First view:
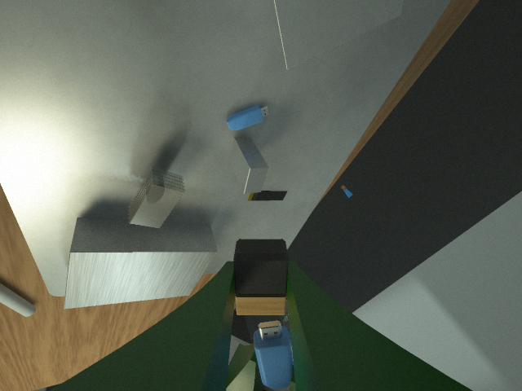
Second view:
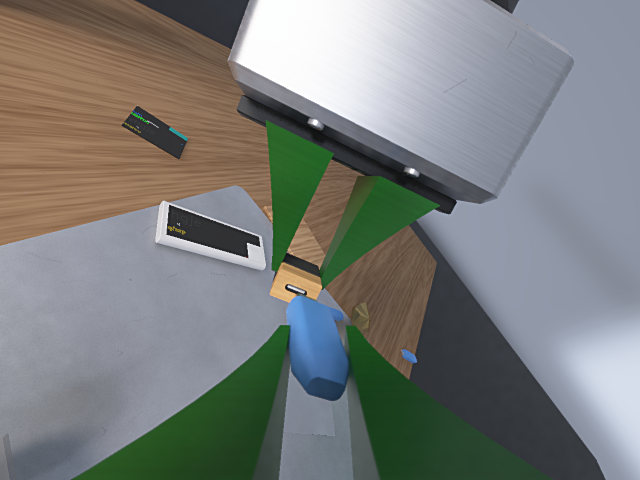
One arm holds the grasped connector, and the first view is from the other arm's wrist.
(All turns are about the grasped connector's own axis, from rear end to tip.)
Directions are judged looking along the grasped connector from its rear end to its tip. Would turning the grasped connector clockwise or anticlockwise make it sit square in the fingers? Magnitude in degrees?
Anticlockwise, 27 degrees
